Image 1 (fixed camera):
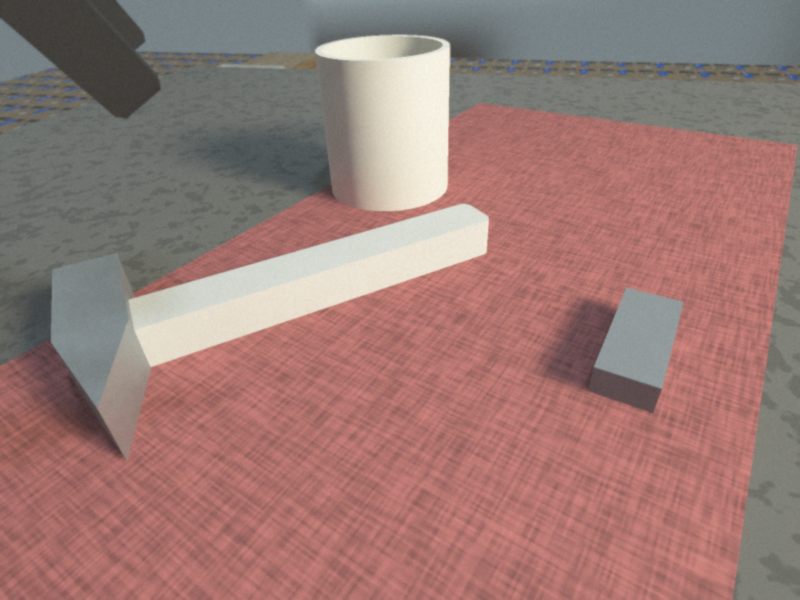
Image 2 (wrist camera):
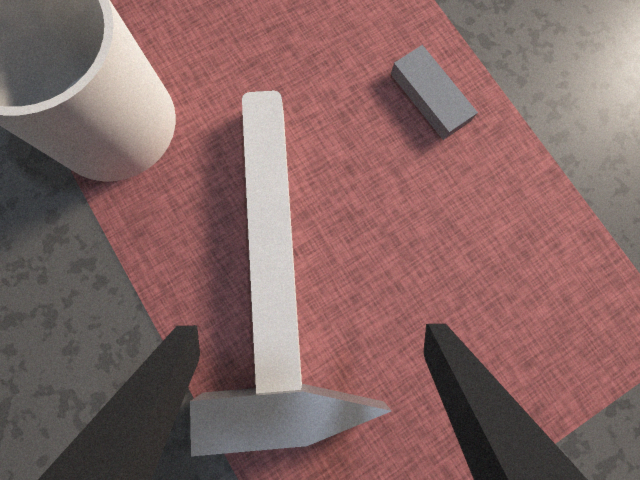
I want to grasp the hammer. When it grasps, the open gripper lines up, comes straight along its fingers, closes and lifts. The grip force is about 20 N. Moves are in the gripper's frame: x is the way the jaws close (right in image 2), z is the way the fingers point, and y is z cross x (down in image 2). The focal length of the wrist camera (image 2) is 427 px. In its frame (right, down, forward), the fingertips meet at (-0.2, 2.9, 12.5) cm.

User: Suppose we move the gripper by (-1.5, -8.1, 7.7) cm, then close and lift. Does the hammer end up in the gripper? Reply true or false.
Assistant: false
